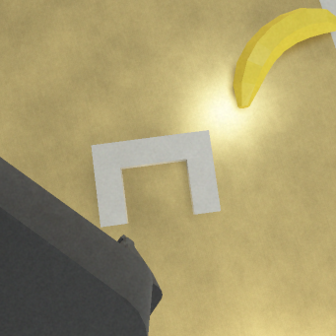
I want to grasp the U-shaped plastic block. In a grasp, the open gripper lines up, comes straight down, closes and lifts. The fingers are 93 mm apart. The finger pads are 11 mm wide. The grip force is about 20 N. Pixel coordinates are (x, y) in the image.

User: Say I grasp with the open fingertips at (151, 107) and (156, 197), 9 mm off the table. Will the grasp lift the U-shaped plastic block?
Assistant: Yes.
